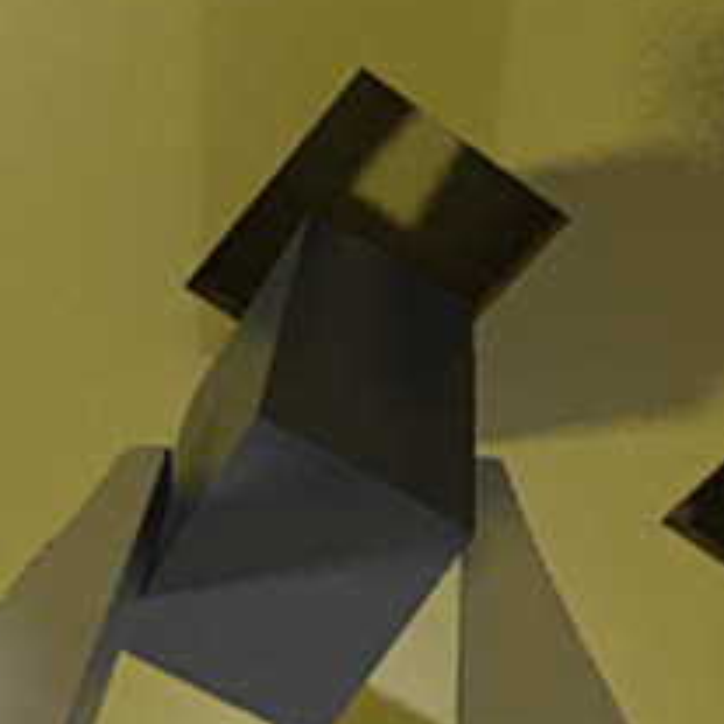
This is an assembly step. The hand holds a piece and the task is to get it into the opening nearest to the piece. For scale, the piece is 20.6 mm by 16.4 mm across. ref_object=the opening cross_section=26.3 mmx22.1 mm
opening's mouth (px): (375, 252)
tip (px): (332, 350)
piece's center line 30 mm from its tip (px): (297, 537)
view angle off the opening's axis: 29 degrees
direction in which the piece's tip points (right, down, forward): [-0.01, -0.38, 0.92]
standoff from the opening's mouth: 2 mm
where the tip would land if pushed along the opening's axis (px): (333, 340)
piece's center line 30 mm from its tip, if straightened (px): (294, 577)
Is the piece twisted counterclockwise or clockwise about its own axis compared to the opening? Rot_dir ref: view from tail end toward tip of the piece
counterclockwise
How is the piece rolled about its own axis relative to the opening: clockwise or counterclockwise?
counterclockwise
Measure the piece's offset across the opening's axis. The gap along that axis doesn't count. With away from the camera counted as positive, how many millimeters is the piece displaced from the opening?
9 mm
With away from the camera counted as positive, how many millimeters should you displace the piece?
-9 mm
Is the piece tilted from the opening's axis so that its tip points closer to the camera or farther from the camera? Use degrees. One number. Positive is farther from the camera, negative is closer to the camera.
7
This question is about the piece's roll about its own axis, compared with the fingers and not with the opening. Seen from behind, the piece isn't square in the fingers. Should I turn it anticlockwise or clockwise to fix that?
anticlockwise
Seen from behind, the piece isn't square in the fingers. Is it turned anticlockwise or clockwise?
clockwise
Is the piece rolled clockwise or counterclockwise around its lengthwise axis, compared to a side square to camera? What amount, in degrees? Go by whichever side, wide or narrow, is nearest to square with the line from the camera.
clockwise, 21 degrees
